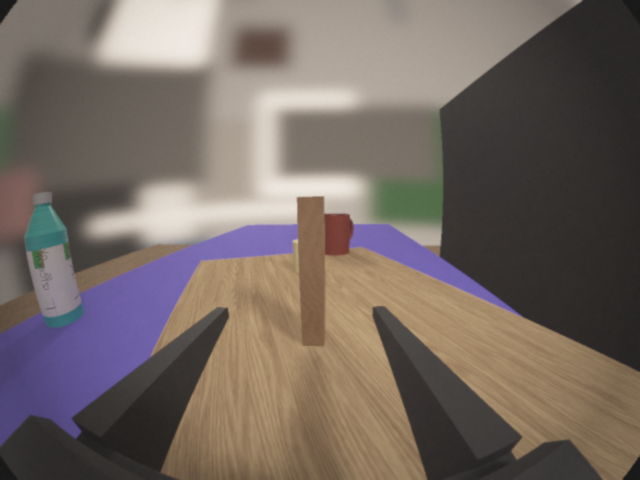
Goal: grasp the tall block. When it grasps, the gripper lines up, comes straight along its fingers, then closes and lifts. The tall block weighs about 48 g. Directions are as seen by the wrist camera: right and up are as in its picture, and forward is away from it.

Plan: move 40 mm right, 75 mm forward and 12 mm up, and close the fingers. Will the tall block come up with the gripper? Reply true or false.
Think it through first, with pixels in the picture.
Open fingertips: (304, 275) and (398, 272)
Their height above the table: 61 mm
Way in: a finger hits the tall block at (303, 279).
Answer: false

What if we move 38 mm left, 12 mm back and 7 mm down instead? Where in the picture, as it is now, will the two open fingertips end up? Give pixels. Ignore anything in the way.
(166, 322) and (305, 331)

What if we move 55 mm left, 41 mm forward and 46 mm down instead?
(192, 343) and (288, 350)

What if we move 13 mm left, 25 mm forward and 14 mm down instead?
(225, 318) and (345, 320)

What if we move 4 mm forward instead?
(230, 310) and (371, 309)
